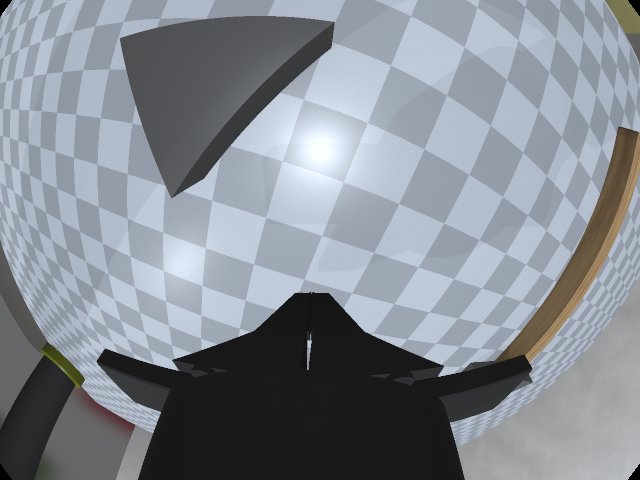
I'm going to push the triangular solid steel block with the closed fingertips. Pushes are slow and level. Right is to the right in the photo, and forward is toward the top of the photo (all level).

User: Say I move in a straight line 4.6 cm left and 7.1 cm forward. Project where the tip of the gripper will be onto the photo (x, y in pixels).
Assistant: (160, 104)

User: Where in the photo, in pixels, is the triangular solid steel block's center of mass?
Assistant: (207, 83)

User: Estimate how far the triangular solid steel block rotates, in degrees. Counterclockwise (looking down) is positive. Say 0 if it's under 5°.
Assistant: -52
